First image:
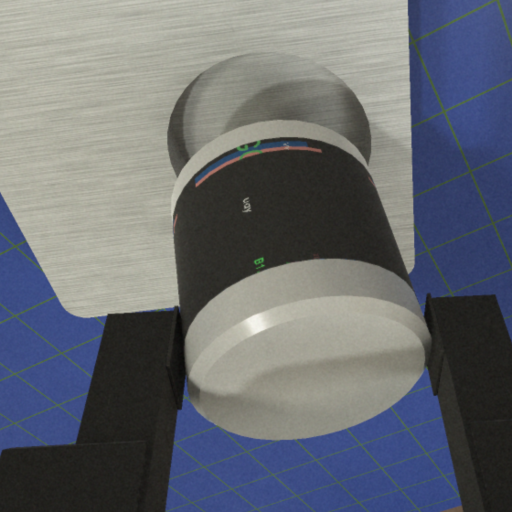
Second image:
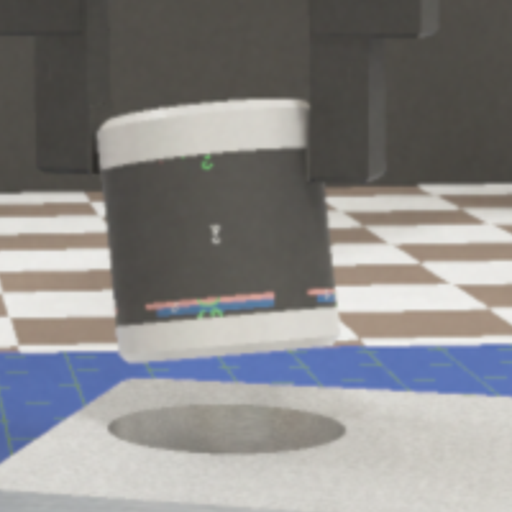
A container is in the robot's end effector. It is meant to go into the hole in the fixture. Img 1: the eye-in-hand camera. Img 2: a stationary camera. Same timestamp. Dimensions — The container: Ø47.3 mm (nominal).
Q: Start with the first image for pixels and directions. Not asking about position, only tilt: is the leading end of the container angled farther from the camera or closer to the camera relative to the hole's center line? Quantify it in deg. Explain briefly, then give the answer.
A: Leading end at (272, 198)
50 mm back along its center line: (313, 374)
If it were straight, that would be at (273, 358)
The difference has a component of 21.2 px farther from the camera
At about 3.48 px/mm, that's 21.2 / 3.48 = 6.1 mm
Its back end leans asin(6.1 / 50) = 7° that way, so its leading end points closer to the camera
Answer: 7 deg closer

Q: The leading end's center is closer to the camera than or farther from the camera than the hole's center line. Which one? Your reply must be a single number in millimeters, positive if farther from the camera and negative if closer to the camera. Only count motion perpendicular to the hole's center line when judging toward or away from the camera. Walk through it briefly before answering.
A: The first image: leading end at (272, 198), hole at (270, 150)
The second image: leading end at (229, 354), hole at (226, 428)
Let g be the gap along the axis, d the offset away from the first image's camera, and s the offset to the right in the first image
s ≈ 0.5 mm
In the first image it looks 11.1 mm out along the axis: 0.52 g + 0.85 d = 11.1
In the second image it looks 15.7 mm out along the axis: 0.98 g + 0.19 d + 0.08 s = 15.7
Solving: g = 15.3 mm, d = 3.7 mm
Answer: +3.7

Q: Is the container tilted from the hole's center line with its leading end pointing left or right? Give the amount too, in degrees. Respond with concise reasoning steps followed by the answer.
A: Leading end at (272, 198)
50 mm back along its center line: (313, 374)
If it were straight, that would be at (273, 358)
The difference has a component of 40.7 px right
At about 5.34 px/mm, that's 40.7 / 5.34 = 7.6 mm
Its back end leans asin(7.6 / 50) = 9° that way, so its leading end points left
Answer: 9 deg left

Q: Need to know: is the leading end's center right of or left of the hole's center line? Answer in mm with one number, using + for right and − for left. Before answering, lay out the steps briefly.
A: Leading end at (272, 198), hole at (270, 150)
Gap along the axis ≈ 15.4 mm
Pushed straight in, it lands at (272, 162)
Its miss has a component of 2.0 px right
Scale that way ≈ 4.0 px/mm
Offset = 2.0 / 4.0 = 0.5 mm
Answer: +0.5
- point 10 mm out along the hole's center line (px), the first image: (270, 172)
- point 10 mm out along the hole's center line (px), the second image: (225, 381)
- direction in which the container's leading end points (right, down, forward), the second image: [0.09, 0.99, -0.10]
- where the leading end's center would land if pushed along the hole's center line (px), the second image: (230, 424)

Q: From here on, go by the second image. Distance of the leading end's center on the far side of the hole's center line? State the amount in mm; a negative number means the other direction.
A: +3.5
